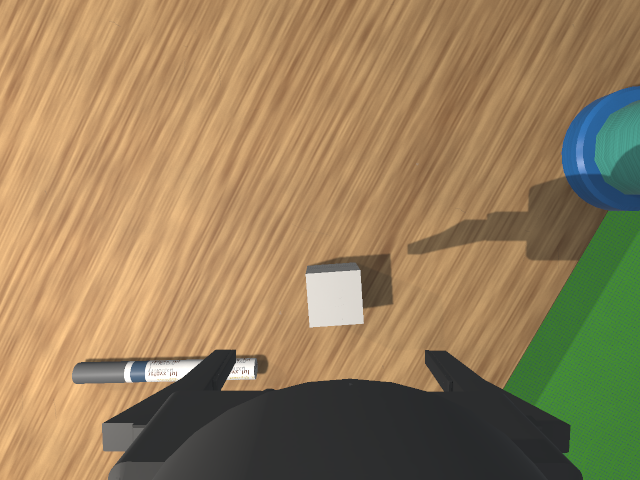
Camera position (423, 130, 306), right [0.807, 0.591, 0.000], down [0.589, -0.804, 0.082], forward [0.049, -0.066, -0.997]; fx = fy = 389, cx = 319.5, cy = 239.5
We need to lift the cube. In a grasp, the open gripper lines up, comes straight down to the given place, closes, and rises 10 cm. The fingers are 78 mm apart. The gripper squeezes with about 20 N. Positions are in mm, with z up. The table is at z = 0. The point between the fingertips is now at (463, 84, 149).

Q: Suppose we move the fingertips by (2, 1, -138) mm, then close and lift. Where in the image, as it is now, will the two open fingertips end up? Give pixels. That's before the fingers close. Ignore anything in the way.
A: (278, 288) and (379, 288)

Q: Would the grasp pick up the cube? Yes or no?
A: Yes

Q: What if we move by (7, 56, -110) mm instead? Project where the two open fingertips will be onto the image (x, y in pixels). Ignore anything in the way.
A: (325, 237) and (439, 237)

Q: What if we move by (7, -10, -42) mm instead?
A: (253, 347) and (402, 348)

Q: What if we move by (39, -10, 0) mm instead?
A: (298, 426) and (483, 427)
